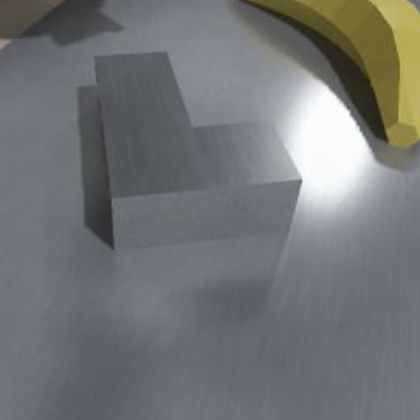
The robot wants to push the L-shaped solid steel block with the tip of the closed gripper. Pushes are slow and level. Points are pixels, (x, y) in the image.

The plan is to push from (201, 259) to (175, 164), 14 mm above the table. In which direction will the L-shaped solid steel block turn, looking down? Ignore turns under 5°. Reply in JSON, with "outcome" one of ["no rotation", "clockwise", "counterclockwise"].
{"outcome": "no rotation"}
